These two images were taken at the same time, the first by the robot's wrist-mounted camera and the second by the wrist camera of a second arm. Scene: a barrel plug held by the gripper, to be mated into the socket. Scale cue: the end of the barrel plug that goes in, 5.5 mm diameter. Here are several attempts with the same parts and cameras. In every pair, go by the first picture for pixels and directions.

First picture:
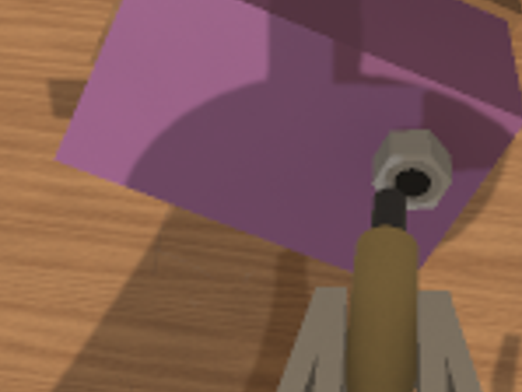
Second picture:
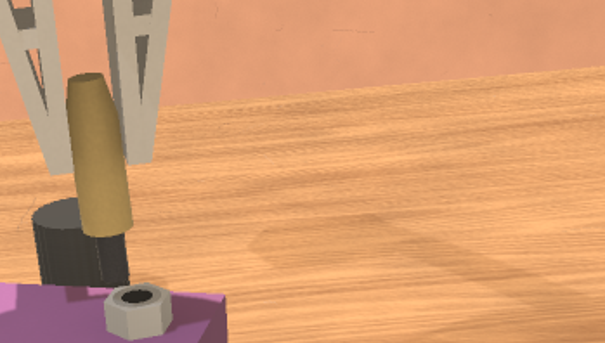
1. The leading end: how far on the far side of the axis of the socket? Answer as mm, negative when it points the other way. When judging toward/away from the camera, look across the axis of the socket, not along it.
-1

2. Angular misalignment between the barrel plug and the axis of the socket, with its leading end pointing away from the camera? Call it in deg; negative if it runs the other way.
0

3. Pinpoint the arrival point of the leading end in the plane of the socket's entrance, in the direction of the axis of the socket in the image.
(390, 180)

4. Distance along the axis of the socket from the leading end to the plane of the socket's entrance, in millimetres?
4 mm

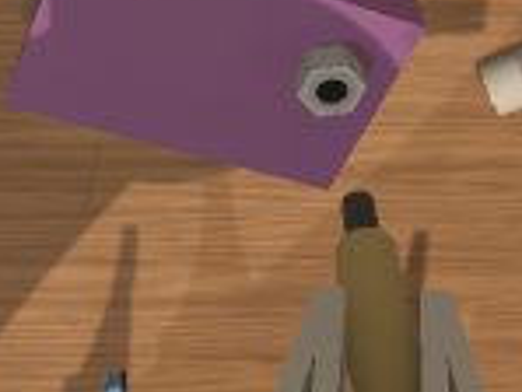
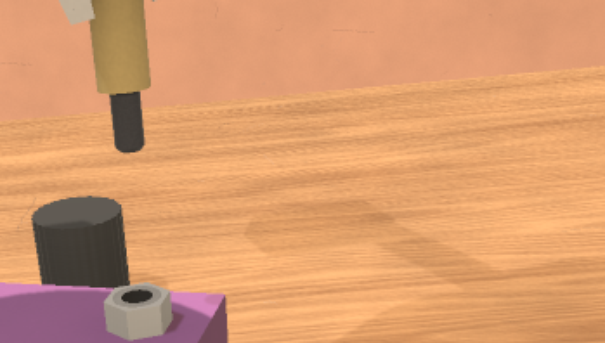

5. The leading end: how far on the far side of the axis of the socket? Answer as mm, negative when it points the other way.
-1

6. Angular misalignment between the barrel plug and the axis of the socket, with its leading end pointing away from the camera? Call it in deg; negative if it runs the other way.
4

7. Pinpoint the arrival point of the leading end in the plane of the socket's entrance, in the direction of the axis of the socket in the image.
(340, 84)

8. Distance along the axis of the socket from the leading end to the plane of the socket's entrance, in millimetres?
28 mm
